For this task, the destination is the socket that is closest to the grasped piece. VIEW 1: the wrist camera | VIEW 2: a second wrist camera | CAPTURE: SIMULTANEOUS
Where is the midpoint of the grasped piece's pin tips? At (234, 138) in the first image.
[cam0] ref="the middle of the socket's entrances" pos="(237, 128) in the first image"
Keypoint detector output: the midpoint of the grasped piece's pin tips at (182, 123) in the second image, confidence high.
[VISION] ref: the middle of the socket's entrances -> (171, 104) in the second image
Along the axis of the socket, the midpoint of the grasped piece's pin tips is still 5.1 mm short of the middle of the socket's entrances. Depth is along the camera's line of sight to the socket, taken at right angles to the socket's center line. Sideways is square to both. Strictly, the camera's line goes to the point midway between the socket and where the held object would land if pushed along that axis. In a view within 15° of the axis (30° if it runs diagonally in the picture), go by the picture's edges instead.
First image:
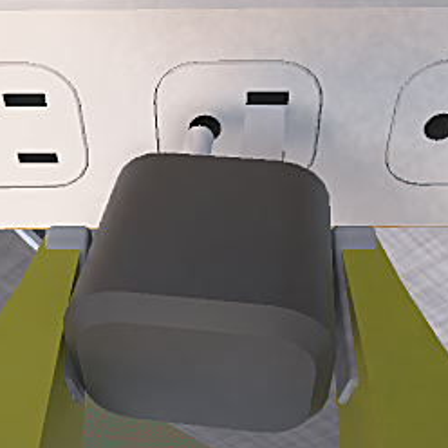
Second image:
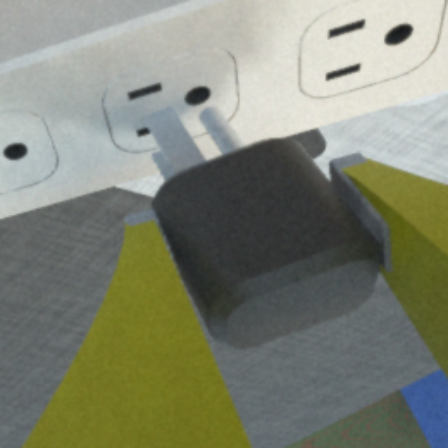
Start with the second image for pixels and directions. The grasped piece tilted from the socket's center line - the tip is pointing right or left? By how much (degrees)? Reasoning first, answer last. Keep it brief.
Tip at (182, 123)
30 mm back along its center line: (248, 225)
If it were straight, that would be at (230, 231)
The difference has a component of 19.4 px right
At about 5.5 px/mm, that's 19.4 / 5.5 = 3.5 mm
Its tail end leans asin(3.5 / 30) = 7° that way, so its tip points left
So: 7° left
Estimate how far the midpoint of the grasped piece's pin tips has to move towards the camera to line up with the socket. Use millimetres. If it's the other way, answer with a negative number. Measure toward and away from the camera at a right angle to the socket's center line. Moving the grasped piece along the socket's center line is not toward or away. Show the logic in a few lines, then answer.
The second image: tip at (182, 123), socket at (171, 104)
The first image: tip at (234, 138), socket at (237, 128)
Let g be the gap along the axis, d the offset away from the second image's camera, and s the offset to the right in the second image
s ≈ 0.5 mm
In the second image it looks 4.8 mm out along the axis: 0.74 g + 0.68 d = 4.8
In the first image it looks 1.6 mm out along the axis: 0.56 g - 0.83 d + 0.08 s = 1.6
Solving: g = 5.1 mm, d = 1.5 mm
So: 1.5
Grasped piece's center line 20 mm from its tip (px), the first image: (221, 214)
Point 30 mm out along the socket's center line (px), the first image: (244, 245)
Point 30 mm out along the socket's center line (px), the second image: (216, 207)
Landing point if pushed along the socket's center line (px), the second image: (175, 107)
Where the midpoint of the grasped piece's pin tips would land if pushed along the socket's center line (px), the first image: (233, 121)
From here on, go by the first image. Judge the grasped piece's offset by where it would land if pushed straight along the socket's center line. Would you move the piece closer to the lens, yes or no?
No
